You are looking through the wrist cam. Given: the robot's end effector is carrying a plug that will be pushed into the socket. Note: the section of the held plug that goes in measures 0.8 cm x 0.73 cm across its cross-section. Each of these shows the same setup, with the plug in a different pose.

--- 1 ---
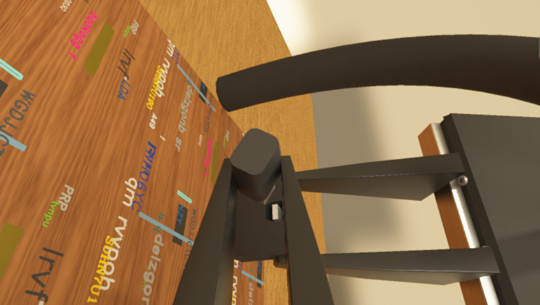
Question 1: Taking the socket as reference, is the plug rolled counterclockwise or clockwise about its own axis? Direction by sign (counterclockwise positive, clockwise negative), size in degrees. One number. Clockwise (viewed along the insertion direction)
-31
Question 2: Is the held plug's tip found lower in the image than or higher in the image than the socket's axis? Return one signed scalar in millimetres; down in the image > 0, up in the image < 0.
-1.7
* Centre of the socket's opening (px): (274, 211)
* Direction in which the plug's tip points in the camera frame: [0.03, 0.46, 0.89]
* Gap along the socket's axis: 18.5 mm

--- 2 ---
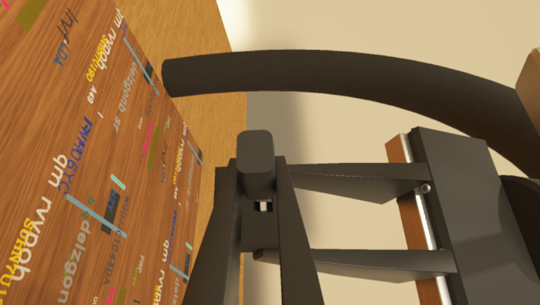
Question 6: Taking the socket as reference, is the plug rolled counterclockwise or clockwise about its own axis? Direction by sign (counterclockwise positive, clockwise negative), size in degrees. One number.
0
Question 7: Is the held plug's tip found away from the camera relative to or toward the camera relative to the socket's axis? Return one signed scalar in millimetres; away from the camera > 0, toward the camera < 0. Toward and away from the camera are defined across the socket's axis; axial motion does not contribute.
0.0
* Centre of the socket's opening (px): (263, 202)
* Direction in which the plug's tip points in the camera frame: [0.03, 0.46, 0.89]
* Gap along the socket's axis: 11.7 mm

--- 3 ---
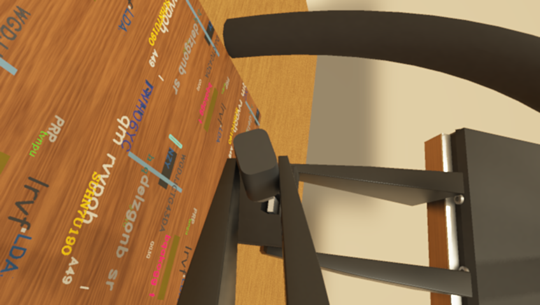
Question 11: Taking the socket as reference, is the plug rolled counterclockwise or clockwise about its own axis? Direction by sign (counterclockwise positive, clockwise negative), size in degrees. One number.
25
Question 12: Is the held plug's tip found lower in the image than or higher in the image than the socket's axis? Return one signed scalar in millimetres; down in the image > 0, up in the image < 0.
-1.2
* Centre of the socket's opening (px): (270, 203)
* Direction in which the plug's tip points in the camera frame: [0.03, 0.46, 0.89]
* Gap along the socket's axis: 15.6 mm

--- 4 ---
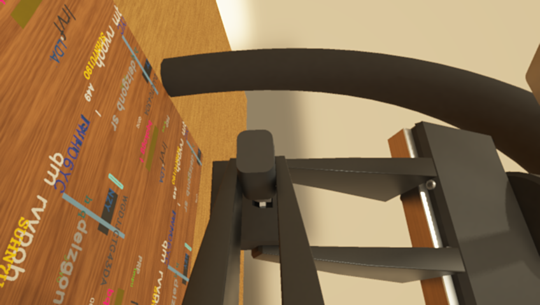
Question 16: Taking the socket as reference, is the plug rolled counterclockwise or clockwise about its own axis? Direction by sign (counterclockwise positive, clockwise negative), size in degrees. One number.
0
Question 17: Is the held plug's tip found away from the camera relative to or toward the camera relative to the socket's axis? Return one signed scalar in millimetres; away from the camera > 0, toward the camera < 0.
0.1
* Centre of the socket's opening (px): (262, 197)
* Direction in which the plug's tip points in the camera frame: [0.03, 0.46, 0.88]
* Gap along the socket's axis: 5.3 mm

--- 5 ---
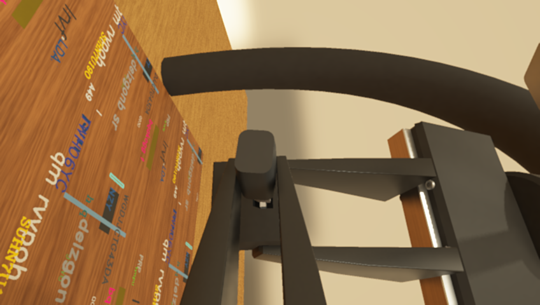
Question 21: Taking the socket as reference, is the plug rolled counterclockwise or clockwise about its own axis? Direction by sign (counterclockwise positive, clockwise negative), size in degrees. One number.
-7
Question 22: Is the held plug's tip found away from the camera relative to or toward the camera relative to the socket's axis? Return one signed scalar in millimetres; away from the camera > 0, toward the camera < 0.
0.0
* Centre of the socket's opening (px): (262, 198)
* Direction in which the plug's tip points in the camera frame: [0.04, 0.46, 0.89]
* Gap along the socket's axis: 6.6 mm

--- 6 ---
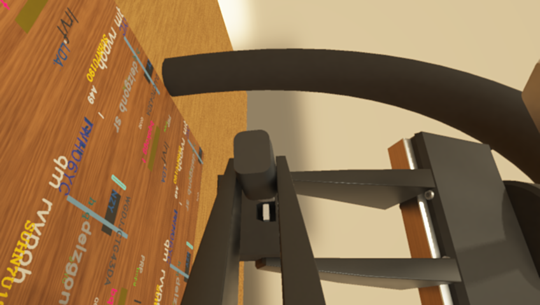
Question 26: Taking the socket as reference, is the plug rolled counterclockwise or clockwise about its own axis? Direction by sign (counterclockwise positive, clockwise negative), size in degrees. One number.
1
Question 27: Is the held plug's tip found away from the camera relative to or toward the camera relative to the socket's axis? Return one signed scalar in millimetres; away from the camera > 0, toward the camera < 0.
3.8
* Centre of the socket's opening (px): (265, 211)
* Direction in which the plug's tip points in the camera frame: [0.09, 0.45, 0.89]
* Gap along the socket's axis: 12.2 mm

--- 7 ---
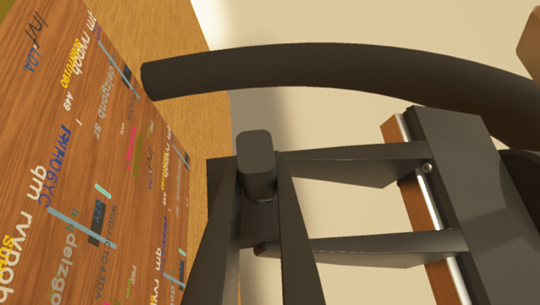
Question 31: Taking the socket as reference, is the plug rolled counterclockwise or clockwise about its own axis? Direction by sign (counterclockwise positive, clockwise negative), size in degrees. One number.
0
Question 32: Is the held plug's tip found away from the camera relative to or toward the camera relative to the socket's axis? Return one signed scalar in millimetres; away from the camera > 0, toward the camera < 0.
0.0
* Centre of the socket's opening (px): (261, 192)
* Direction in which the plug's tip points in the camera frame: [0.03, 0.46, 0.89]
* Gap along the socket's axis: 0.2 mm

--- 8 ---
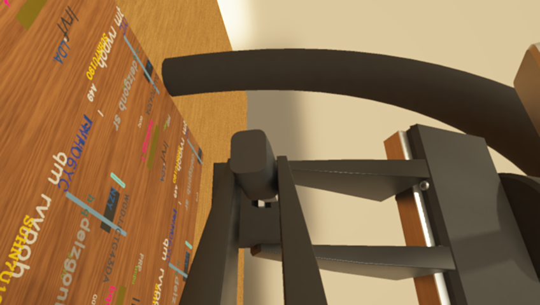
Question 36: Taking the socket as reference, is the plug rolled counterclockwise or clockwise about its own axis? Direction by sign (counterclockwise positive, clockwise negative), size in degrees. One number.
0
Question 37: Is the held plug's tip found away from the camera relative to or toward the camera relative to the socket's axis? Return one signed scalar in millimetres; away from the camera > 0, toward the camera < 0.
-2.2
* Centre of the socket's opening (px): (261, 197)
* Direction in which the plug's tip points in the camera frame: [0.16, 0.46, 0.87]
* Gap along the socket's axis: 11.2 mm
